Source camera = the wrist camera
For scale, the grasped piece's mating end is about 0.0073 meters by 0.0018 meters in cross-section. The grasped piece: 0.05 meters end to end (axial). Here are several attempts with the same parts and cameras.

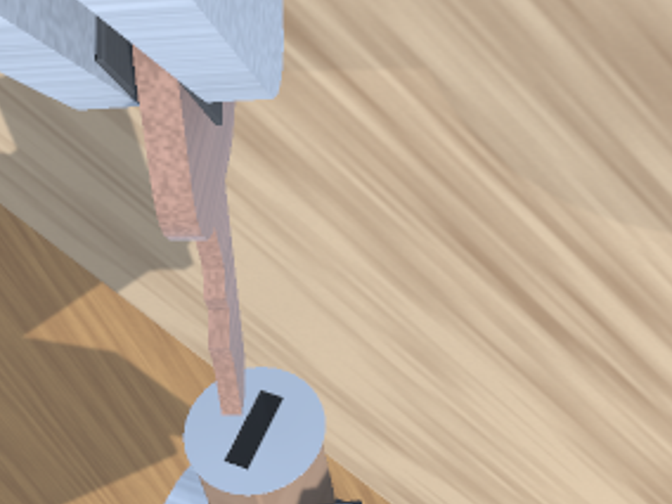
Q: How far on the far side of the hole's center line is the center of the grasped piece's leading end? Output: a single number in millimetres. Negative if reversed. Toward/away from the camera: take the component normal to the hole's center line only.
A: 0.6

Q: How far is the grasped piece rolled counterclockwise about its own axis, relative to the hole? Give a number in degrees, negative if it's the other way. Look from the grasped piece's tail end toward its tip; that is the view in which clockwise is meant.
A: 22

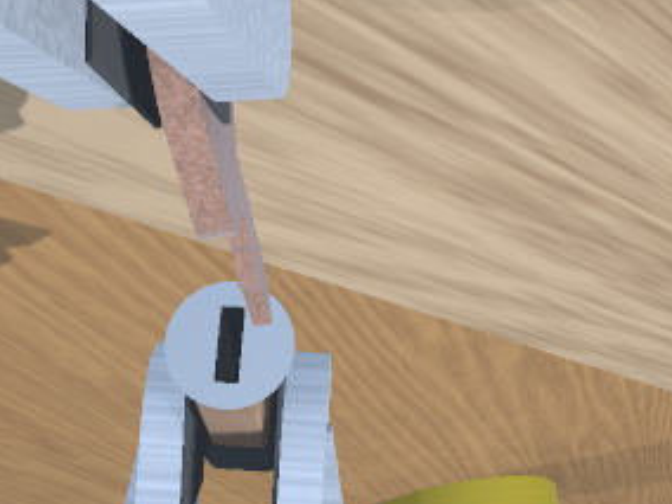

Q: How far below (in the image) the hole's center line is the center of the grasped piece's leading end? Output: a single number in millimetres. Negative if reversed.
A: -1.0

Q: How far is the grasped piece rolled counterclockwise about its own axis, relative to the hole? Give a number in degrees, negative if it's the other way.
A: 11

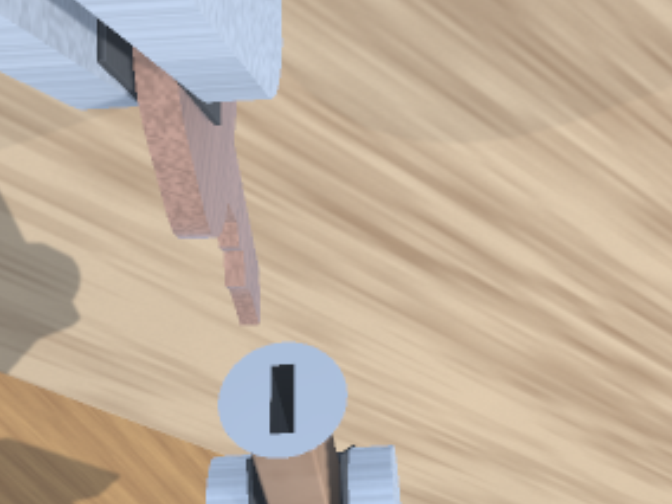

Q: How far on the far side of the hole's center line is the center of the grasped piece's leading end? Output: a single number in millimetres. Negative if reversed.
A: 3.2

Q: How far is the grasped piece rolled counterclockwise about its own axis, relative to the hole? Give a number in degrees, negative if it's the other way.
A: -2

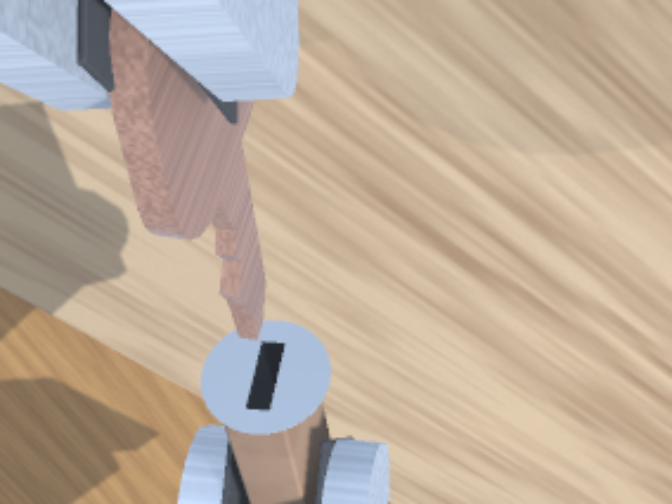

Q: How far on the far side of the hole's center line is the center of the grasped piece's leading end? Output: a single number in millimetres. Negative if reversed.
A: -0.1

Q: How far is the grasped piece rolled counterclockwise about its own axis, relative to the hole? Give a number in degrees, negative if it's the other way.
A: -2

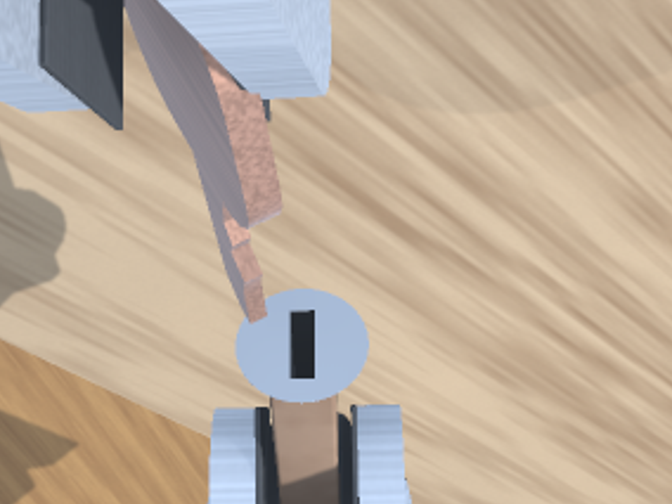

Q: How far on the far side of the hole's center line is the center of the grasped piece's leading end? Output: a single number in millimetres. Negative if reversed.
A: 1.3

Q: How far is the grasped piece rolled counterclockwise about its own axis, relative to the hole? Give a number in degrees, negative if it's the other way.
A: 26

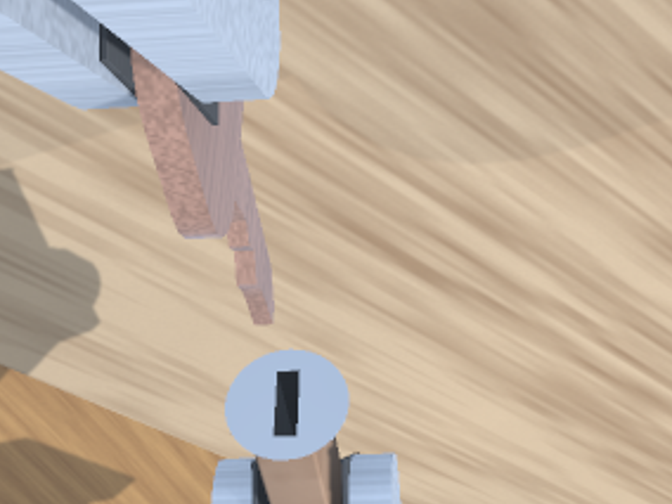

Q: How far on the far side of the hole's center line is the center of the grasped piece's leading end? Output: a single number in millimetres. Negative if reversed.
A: 0.0

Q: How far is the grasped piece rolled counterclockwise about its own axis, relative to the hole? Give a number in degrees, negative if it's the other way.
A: 0
